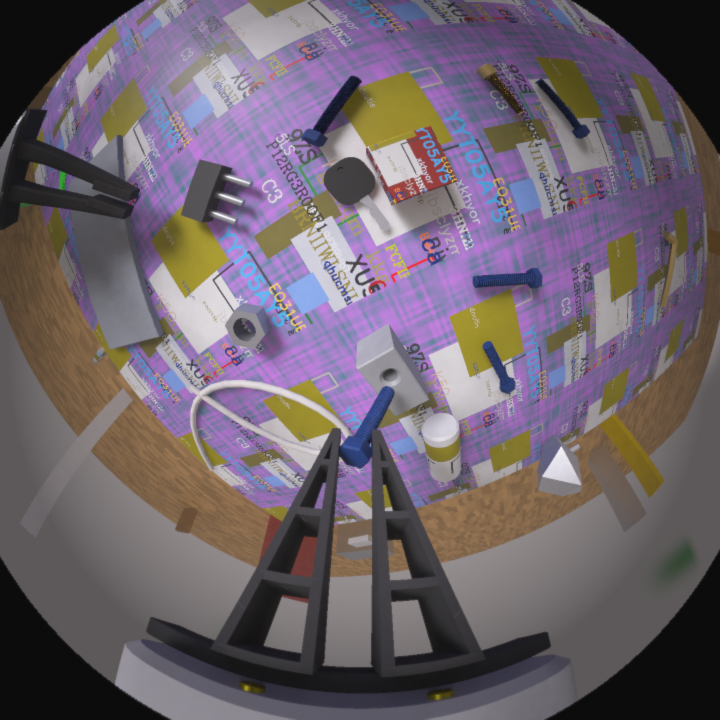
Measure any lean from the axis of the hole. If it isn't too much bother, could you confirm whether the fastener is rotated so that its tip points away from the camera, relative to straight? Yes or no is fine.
Yes
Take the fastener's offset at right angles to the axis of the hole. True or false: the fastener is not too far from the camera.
False
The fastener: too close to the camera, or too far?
Too far
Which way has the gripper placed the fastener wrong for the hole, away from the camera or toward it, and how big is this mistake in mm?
Away from the camera, 2.3 mm.
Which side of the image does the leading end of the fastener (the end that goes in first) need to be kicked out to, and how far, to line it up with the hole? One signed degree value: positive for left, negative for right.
20.2°
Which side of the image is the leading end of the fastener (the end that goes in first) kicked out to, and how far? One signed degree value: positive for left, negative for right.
-20.2°
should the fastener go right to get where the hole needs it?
yes
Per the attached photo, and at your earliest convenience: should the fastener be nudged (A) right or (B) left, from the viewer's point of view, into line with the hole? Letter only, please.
A
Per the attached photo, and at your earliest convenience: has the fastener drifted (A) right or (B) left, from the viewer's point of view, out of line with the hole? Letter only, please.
B
